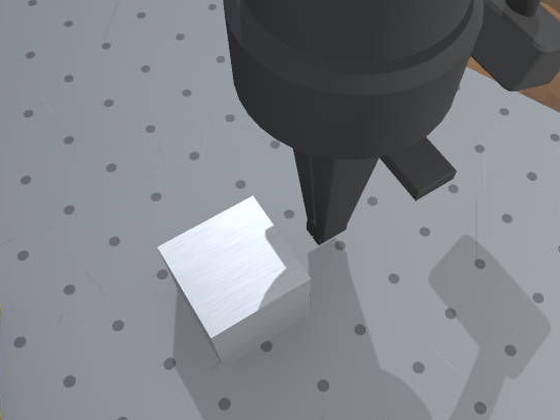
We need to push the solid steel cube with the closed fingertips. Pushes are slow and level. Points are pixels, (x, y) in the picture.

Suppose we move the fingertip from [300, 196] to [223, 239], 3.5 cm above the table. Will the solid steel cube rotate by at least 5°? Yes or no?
Yes
